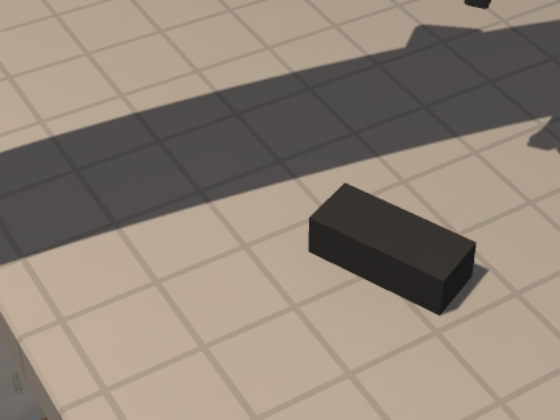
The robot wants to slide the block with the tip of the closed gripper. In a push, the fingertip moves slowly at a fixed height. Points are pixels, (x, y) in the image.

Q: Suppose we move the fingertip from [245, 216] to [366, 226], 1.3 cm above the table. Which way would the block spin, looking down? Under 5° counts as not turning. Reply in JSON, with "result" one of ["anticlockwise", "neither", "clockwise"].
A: {"result": "clockwise"}

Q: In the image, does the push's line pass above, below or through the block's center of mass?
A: Above it
